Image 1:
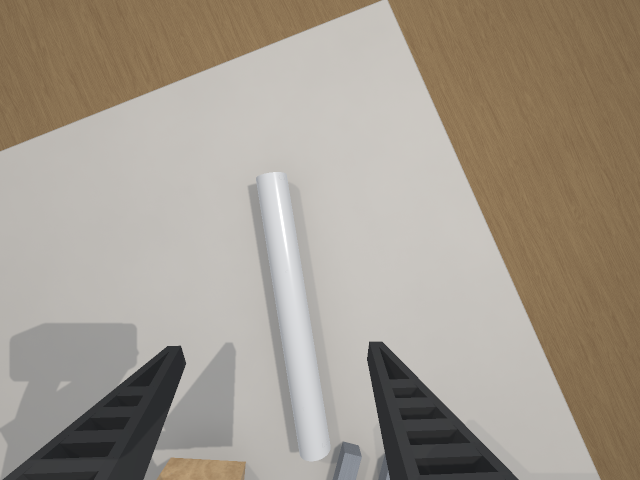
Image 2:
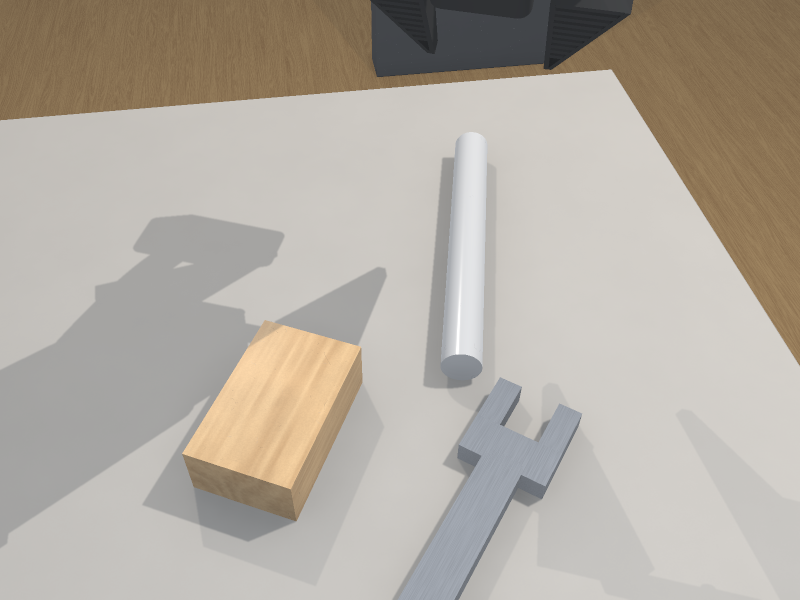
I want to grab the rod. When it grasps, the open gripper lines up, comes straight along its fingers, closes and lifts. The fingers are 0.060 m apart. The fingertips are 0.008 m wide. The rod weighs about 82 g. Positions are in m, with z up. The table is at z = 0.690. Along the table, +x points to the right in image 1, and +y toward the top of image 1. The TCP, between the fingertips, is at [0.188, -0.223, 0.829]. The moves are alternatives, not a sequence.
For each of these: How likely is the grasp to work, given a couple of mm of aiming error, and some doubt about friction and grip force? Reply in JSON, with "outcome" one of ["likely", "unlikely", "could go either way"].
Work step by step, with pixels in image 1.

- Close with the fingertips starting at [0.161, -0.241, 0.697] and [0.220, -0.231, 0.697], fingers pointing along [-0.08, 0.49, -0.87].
Open fingertips: [258, 315] and [335, 302]
Their height above the table: 0.007 m
Way in: clear.
The fingers overlap it by 0.021 m from their tips.
Width at the pads: 0.023 m
Once gripped, the pads press on it head-on.
Weight: about 82 g
Center of mass: [293, 311]
The pads can hold that.
Answer: {"outcome": "likely"}

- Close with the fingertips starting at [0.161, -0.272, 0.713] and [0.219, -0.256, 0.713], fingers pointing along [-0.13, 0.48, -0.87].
Open fingertips: [255, 364] and [335, 340]
Their height above the table: 0.023 m
Way in: clear.
The fingers overlap it by 0.003 m from their tips.
They meet a corner or a slope.
That's too steep for friction to hold.
Answer: {"outcome": "unlikely"}

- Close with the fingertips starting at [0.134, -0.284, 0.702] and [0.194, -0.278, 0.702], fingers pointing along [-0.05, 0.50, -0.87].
Open fingertips: [221, 376] and [301, 367]
Their height above the table: 0.012 m
Way in: a finger hits the rod at [304, 390].
Answer: {"outcome": "unlikely"}

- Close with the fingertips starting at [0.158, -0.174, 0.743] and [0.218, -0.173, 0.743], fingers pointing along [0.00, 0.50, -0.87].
Open fingertips: [242, 224] and [338, 223]
Their height above the table: 0.053 m
Way in: clear.
Between the pads: nothing. They close 0.032 m short of it.
Answer: {"outcome": "unlikely"}

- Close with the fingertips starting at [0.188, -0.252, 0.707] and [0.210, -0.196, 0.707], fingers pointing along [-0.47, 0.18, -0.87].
Open fingertips: [293, 333] and [322, 257]
Their height above the table: 0.017 m
Way in: a finger hits the rod at [301, 345].
Answer: {"outcome": "unlikely"}
